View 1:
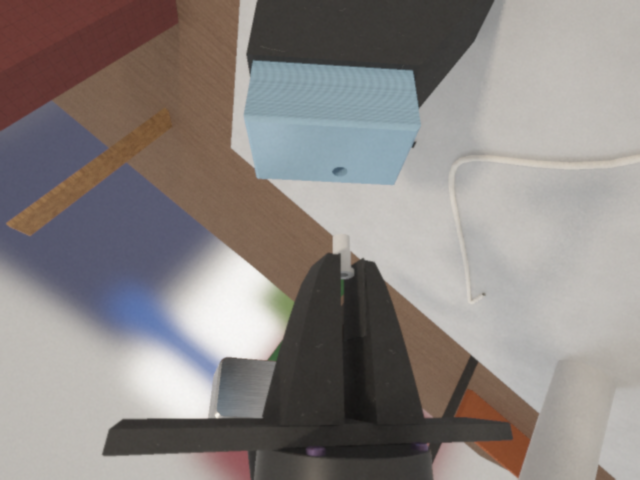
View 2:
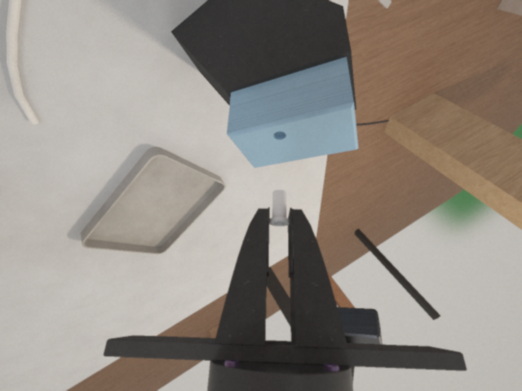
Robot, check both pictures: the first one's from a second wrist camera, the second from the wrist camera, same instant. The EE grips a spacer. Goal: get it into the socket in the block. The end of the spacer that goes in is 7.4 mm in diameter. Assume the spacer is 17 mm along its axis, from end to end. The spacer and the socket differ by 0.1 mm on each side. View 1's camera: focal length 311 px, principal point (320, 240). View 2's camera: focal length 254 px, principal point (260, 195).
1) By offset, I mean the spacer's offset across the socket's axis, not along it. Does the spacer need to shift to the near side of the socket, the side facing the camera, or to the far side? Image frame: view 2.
near
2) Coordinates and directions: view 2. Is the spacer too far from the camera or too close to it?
Too far from the camera, by 1 mm.
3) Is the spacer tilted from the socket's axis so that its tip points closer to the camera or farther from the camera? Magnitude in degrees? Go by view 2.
Closer, 1°
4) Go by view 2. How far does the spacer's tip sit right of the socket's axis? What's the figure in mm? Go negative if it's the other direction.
0
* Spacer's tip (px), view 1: (341, 237)
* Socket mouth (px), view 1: (339, 171)
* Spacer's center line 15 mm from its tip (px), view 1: (341, 269)
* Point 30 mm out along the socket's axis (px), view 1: (340, 225)
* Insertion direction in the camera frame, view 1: [0.03, -0.90, 0.43]
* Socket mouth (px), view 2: (279, 135)
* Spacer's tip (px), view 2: (279, 192)
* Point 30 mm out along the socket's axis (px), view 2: (279, 180)
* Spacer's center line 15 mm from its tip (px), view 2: (279, 219)
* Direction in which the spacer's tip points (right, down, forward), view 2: [0.04, -0.91, 0.41]
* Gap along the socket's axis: 36 mm
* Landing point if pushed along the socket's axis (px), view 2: (279, 137)
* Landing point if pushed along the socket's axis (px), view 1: (341, 170)
